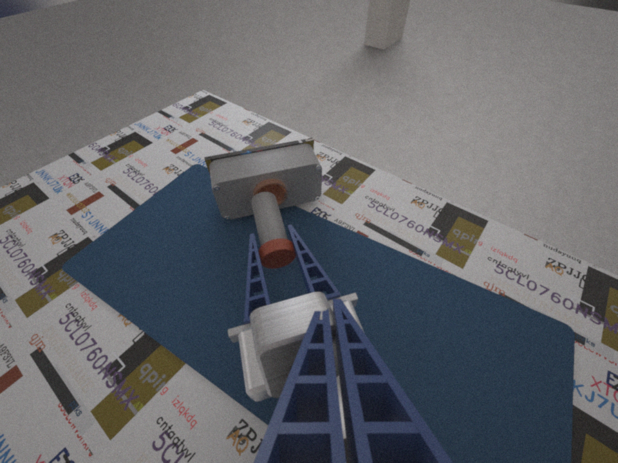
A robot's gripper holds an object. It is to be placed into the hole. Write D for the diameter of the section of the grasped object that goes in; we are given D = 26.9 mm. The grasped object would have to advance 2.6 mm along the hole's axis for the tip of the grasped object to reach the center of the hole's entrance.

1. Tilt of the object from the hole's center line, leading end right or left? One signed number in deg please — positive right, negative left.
0.9

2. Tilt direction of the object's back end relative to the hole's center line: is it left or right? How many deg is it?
0.9 degrees left

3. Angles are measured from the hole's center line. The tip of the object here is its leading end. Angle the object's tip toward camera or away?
away

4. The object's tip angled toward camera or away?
toward
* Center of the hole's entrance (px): [271, 196]
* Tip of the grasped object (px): [263, 199]
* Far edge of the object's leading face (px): [265, 206]
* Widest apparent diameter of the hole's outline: 28 px
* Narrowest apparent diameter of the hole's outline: 20 px
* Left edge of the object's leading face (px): [253, 202]
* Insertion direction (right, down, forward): [-0.28, -0.75, 0.60]
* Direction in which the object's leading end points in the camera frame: [-0.27, -0.79, 0.56]
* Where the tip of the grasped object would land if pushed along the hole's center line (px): [262, 197]
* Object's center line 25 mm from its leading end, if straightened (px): [267, 216]
